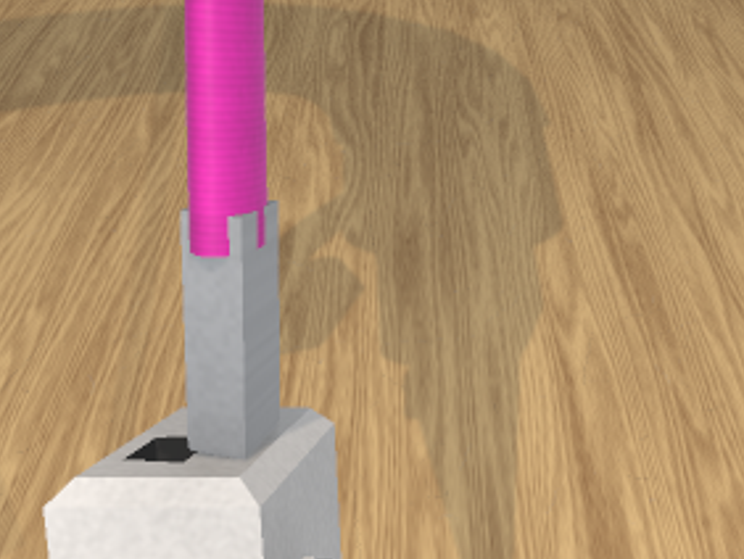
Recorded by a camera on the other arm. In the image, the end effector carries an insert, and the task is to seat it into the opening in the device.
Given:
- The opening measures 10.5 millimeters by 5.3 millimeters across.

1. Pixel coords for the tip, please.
(233, 438)
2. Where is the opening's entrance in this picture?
(170, 448)
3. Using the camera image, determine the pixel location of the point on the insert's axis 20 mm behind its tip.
(229, 198)
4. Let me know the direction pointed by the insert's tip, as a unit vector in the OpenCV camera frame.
[-0.08, 0.93, 0.36]
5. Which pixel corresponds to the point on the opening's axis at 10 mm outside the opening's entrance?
(160, 330)
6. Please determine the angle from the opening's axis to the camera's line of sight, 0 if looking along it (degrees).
78°
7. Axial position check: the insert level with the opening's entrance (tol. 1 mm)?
yes
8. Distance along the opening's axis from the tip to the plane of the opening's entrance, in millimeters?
0.8 mm
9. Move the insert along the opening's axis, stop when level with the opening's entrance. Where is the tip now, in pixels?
(234, 447)
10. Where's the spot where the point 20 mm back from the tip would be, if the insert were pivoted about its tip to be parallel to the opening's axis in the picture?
(215, 195)
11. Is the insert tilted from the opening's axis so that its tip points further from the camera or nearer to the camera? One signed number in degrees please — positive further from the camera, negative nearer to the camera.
+6
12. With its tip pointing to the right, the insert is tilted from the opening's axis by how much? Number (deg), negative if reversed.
-3
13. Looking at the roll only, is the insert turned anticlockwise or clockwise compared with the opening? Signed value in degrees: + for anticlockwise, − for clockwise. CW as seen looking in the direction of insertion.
-3
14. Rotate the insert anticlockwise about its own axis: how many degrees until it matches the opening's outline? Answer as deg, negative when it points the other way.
+3
